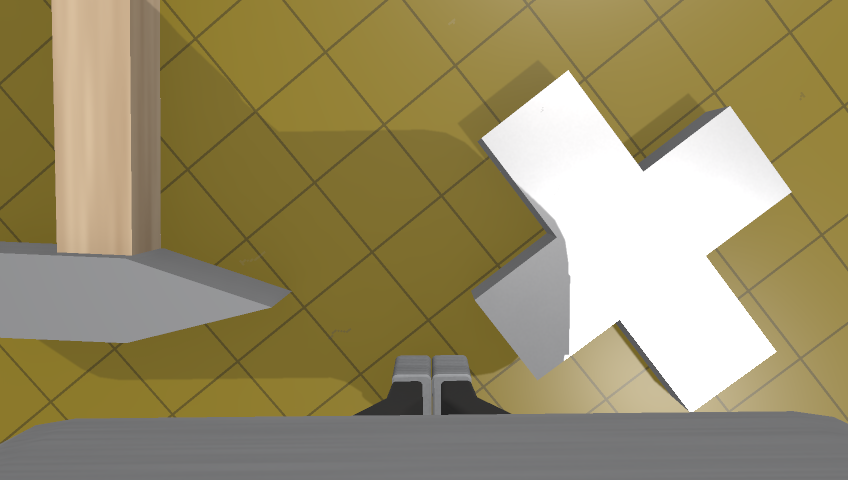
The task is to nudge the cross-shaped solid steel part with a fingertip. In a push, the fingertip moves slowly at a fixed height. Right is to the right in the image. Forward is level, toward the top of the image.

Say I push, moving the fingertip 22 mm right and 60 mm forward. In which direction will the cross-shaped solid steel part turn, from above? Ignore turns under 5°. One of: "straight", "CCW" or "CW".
CW
